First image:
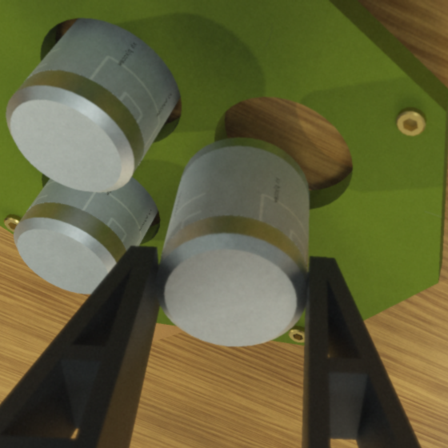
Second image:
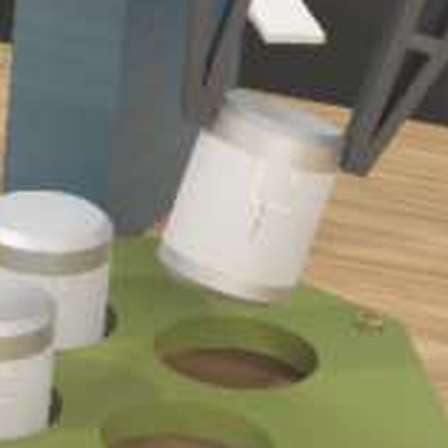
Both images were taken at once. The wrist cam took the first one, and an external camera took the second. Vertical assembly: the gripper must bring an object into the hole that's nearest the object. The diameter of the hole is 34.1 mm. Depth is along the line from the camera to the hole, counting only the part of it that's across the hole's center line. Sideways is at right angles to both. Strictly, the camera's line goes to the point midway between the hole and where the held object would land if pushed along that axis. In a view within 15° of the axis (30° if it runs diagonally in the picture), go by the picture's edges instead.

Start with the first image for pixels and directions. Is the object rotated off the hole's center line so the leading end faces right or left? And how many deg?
Left, 10°
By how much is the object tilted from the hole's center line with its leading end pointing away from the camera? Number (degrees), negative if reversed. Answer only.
14
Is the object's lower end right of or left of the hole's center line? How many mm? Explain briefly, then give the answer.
Leading end at [245, 188], hole at [282, 157]
Gap along the axis ≈ 14.2 mm
Pushed straight in, it lands at [264, 148]
Its miss has a component of 20.4 px left
Scale that way ≈ 4.26 px/mm
Offset = 20.4 / 4.26 = 4.8 mm
Answer: Left, 4.8 mm
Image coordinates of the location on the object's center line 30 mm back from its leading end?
[234, 274]
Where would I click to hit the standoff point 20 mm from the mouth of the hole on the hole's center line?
[257, 215]
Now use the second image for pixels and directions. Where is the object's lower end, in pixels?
[220, 285]
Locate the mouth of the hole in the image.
[235, 352]
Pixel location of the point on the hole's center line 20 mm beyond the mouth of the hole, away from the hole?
[246, 264]
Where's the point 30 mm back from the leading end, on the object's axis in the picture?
[270, 148]
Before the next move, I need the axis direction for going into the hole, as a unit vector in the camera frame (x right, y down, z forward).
[-0.05, 0.90, 0.43]
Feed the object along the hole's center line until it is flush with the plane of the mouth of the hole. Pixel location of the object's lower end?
[213, 347]
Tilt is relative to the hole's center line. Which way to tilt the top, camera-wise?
Toward the camera.
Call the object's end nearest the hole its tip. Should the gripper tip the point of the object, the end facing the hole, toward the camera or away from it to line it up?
Away from it
